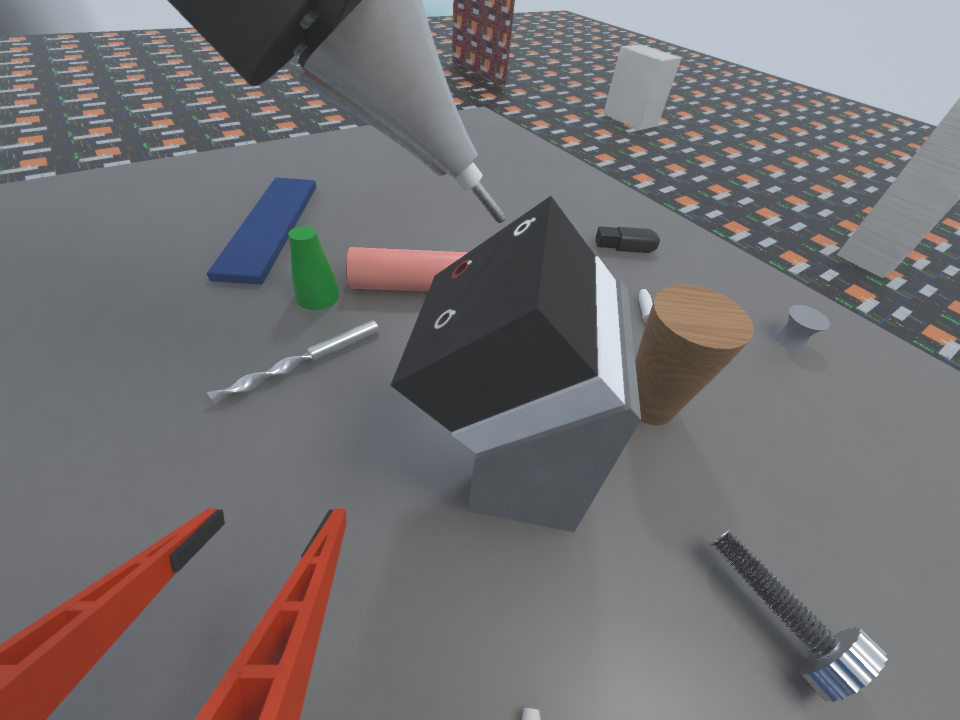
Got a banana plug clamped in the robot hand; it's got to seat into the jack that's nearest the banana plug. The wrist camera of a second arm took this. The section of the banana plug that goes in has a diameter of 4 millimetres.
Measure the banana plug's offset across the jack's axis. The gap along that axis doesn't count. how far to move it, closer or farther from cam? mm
closer, 7.1 mm
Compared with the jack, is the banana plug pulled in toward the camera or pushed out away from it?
Pushed out
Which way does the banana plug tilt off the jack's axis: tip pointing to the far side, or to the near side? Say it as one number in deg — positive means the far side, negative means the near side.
5
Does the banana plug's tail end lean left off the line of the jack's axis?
No
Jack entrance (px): (522, 227)
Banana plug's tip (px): (502, 220)
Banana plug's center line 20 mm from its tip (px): (469, 177)
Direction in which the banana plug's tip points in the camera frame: [0.61, 0.57, 0.55]
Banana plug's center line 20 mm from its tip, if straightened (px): (467, 178)
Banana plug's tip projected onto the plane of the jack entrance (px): (510, 230)
